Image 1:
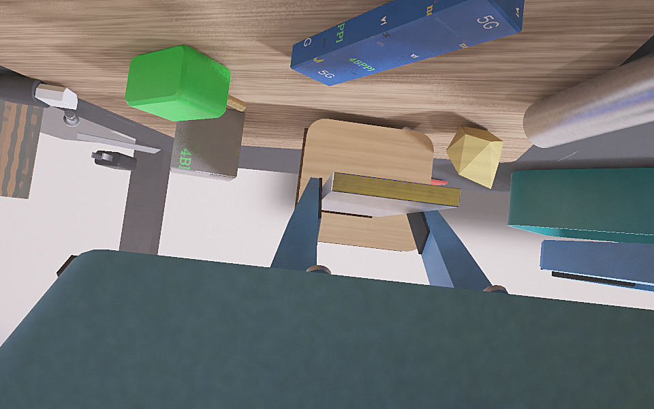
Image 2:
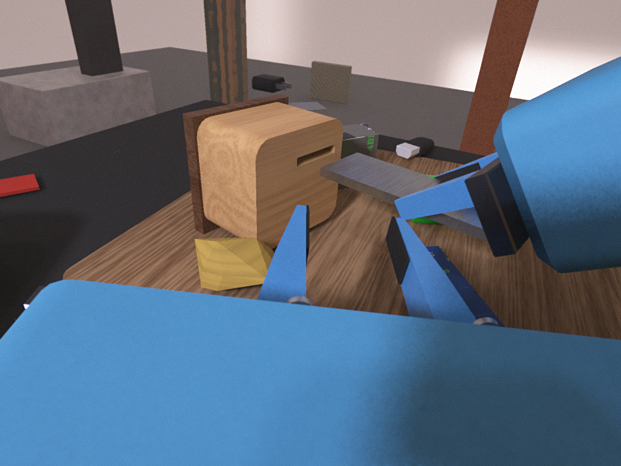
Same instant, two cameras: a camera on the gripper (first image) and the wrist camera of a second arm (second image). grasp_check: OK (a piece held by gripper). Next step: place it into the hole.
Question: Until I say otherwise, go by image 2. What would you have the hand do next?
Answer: It's lined up and straight, so slide it straight in.
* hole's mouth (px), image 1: (342, 209)
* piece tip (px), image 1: (346, 207)
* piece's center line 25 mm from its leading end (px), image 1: (354, 204)
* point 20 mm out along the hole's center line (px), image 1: (347, 207)
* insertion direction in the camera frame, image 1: [-0.09, 0.06, 0.99]
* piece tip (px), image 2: (339, 163)
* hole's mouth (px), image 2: (316, 155)
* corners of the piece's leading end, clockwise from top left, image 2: (320, 167), (357, 152), (356, 160), (319, 175)
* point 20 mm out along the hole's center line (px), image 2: (347, 166)
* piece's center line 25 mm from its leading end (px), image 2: (381, 178)
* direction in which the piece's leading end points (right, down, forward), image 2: [-0.75, -0.38, 0.54]
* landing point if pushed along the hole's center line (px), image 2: (316, 155)
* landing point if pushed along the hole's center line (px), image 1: (342, 209)
